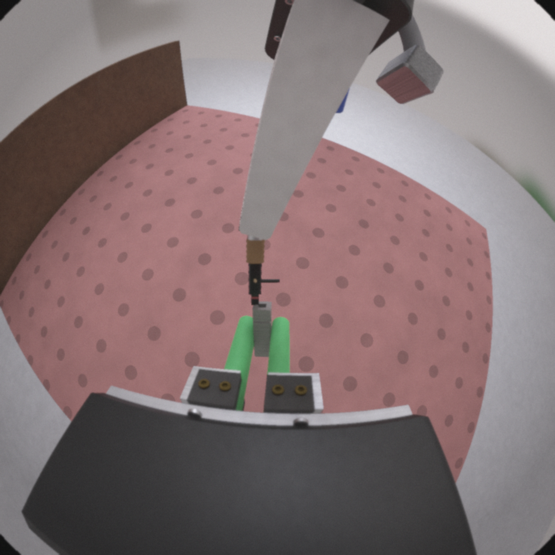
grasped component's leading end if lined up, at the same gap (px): (262, 305)
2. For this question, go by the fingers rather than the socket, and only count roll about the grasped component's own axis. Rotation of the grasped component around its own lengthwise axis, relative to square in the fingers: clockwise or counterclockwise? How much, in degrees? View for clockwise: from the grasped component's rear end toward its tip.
Unclear from this view: probably between 25° clockwise and 36° counterclockwise. I'd look again from closer, or from another side.
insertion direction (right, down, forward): [-0.01, 0.93, 0.36]
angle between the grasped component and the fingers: 15°
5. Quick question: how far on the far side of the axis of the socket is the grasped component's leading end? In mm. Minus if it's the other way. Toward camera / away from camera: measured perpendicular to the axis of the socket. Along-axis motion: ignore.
2.1
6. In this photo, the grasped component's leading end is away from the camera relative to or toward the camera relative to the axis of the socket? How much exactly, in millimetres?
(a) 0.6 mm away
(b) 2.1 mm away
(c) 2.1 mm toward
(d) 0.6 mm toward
b
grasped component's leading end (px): (254, 303)
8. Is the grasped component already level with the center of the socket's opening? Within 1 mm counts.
yes
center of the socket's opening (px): (262, 305)
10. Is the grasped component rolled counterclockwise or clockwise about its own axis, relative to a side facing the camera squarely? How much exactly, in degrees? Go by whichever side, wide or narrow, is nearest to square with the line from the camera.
Unclear from this view: probably between 37° clockwise and 25° counterclockwise. I'd look again from closer, or from another side.
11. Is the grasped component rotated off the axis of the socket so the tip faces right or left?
left
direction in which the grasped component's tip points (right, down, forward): [-0.04, 0.93, 0.38]
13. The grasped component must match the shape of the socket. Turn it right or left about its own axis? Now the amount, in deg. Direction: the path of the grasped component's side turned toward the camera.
Unclear from this view: somewhere between 48° left and 13° right. A closer look or another angle would help.
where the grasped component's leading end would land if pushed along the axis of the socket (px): (254, 303)
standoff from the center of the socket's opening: 0.2 mm
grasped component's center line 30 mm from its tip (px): (255, 244)
